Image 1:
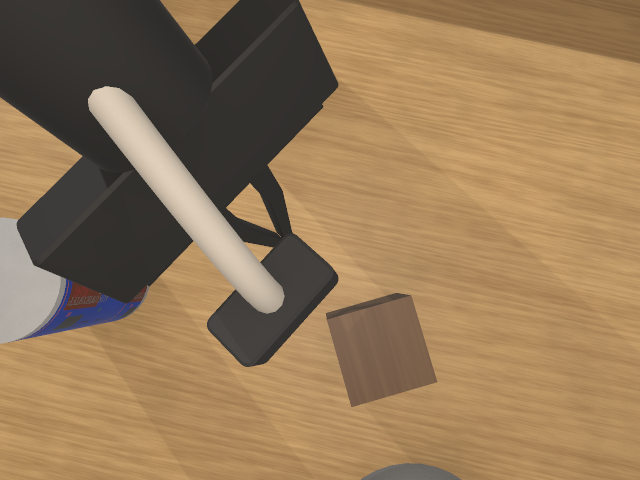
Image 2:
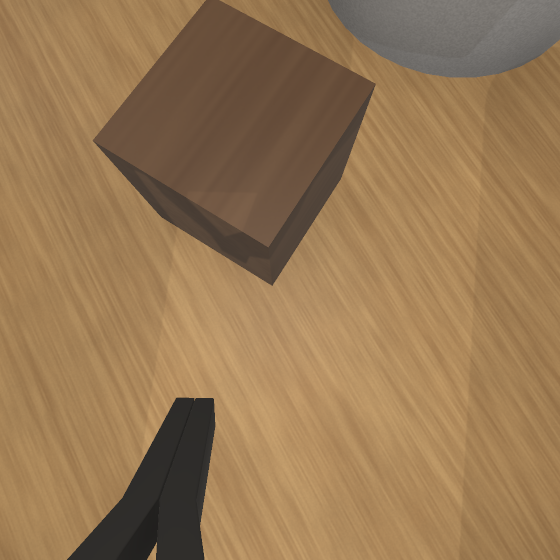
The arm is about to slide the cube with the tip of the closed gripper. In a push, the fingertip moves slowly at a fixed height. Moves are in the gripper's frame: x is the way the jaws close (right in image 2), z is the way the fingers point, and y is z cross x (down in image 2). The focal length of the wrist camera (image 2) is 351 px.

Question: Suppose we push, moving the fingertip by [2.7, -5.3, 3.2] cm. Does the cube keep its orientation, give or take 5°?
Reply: No.

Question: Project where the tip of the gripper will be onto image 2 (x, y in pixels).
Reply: [296, 201]

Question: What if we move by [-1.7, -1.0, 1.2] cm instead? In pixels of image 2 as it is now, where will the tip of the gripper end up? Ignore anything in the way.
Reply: [147, 354]

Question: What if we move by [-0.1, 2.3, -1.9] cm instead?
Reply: [177, 542]

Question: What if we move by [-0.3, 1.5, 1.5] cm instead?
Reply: [200, 416]

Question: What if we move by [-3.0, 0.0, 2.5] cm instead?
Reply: [123, 359]

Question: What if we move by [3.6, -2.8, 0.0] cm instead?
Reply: [336, 324]
